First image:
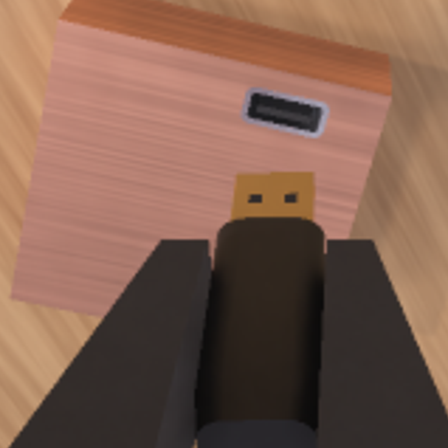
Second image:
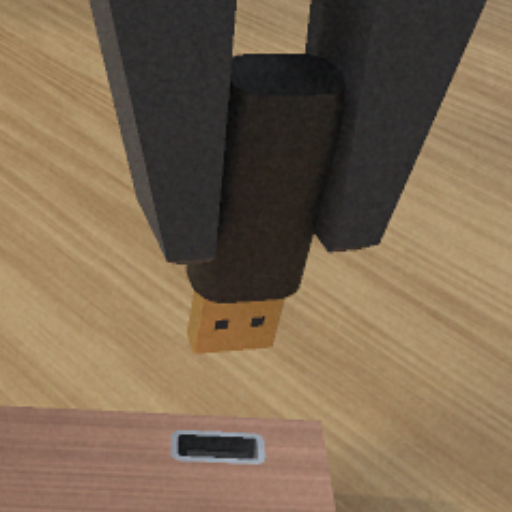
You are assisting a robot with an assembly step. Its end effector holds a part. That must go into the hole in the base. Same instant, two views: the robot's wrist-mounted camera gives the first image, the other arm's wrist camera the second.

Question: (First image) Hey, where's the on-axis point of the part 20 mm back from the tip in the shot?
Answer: [268, 286]
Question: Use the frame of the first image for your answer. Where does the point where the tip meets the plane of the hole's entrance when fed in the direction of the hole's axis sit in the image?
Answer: [284, 113]
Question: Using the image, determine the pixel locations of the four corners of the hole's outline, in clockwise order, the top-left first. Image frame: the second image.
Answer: [177, 434], [257, 438], [258, 459], [177, 456]
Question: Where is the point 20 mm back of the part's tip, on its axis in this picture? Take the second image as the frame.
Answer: [252, 231]
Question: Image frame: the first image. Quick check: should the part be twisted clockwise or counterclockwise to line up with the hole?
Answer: clockwise
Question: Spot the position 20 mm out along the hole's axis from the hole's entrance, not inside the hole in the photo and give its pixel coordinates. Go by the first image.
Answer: [276, 179]
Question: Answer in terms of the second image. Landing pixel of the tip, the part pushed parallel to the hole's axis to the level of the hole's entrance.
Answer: [217, 447]
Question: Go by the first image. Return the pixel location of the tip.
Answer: [275, 182]
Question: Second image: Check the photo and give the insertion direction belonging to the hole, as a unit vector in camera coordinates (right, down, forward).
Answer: [-0.07, 0.78, 0.62]
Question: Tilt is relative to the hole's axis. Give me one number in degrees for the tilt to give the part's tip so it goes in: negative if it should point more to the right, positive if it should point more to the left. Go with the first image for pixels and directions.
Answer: -2°
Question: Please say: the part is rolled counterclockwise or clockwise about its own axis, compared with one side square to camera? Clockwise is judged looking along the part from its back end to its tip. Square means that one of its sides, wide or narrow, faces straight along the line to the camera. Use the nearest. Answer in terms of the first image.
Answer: counterclockwise
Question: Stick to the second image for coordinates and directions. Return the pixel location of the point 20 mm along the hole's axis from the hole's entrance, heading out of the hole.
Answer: [229, 344]
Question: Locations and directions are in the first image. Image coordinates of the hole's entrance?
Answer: [285, 112]
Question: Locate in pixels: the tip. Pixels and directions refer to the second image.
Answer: [229, 341]
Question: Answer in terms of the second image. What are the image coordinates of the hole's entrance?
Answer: [217, 447]
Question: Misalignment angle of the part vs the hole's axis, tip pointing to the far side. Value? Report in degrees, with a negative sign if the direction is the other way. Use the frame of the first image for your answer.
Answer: -9
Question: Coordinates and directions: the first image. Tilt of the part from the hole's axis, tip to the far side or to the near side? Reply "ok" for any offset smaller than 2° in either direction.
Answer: near side
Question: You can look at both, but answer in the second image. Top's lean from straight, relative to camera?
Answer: 8° toward the camera.
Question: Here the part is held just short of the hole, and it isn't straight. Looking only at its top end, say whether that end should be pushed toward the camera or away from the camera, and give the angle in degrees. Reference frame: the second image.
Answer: Away from the camera, 8°
